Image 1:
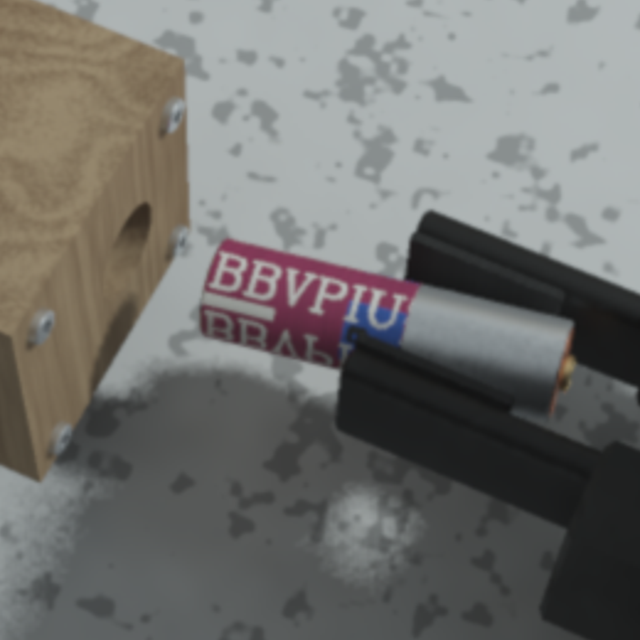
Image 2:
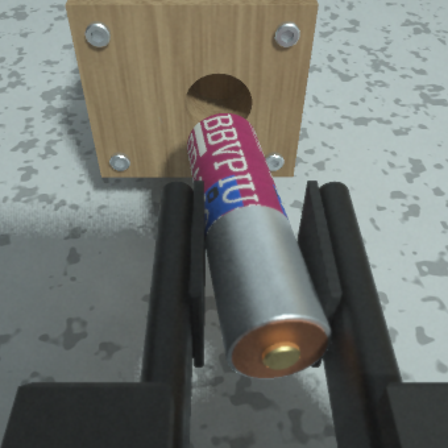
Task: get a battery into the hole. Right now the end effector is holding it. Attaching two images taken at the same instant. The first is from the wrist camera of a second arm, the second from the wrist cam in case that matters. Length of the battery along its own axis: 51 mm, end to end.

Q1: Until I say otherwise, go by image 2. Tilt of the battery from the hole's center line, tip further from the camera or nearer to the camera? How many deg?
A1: 3° further

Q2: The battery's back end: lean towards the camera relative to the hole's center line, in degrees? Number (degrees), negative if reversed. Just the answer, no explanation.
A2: 3

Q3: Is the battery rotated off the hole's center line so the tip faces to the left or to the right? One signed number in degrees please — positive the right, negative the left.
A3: -8

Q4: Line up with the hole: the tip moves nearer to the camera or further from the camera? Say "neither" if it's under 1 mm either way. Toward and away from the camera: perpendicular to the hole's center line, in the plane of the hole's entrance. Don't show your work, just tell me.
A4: neither

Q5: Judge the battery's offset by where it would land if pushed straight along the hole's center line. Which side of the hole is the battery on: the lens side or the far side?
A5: the far side
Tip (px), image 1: x=213, y=286
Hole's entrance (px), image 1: x=127, y=251
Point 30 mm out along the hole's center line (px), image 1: x=319, y=332
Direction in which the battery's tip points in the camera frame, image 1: [-0.95, -0.25, 0.18]
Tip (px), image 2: x=221, y=143
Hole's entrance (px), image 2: x=218, y=104
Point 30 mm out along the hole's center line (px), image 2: x=219, y=195
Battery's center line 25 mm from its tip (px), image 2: x=244, y=224
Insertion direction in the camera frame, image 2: [0.00, -0.72, 0.70]
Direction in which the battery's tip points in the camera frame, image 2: [-0.14, -0.67, 0.73]
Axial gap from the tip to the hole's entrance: 13.4 mm
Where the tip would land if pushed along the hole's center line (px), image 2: x=221, y=107
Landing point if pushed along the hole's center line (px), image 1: x=129, y=251
